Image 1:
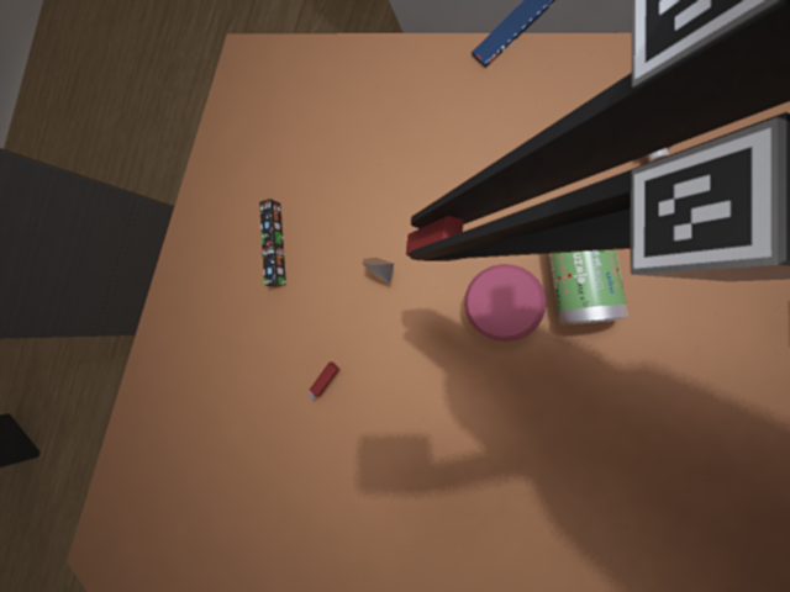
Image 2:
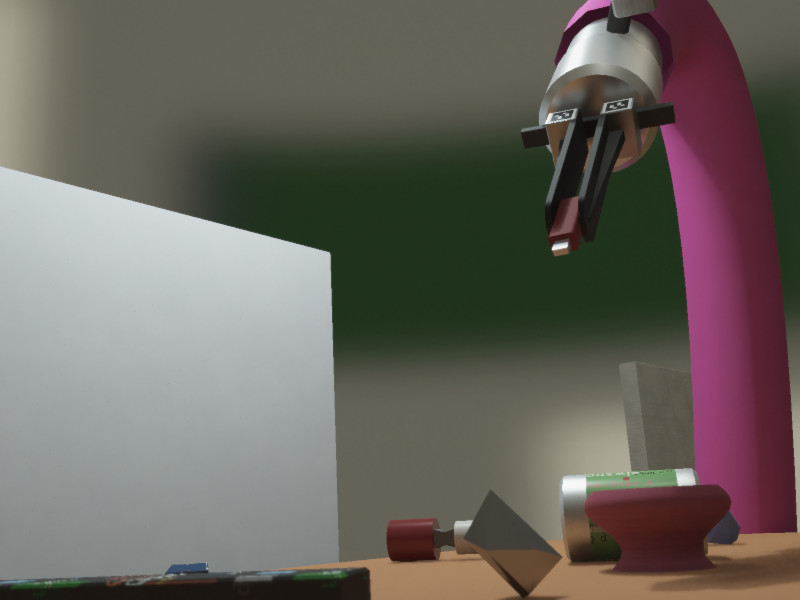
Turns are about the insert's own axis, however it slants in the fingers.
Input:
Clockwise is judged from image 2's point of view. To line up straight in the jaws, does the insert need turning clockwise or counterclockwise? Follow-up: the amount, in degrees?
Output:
Clockwise, 5°
